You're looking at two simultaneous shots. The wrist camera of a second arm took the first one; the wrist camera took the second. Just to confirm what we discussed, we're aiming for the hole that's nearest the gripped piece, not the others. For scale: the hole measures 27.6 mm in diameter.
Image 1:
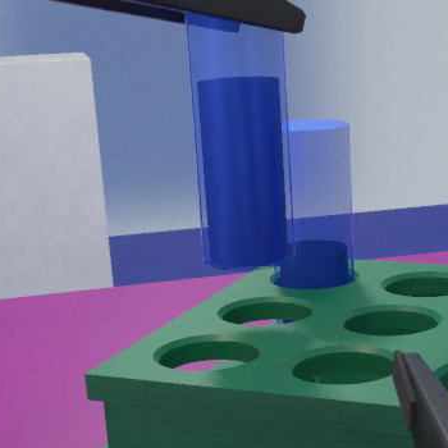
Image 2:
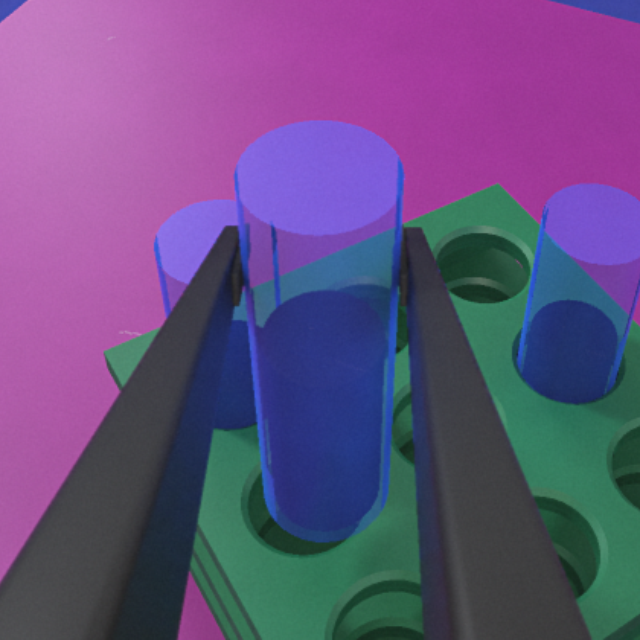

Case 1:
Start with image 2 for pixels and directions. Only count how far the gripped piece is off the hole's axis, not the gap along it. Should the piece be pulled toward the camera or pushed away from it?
pushed

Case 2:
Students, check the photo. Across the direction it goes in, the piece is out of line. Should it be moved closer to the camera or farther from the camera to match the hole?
Farther

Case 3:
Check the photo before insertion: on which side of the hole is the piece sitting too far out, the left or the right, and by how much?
The right, 4.5 mm

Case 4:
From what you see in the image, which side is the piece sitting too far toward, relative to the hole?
The right

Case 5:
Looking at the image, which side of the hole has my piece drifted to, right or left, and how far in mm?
Right, 4.5 mm
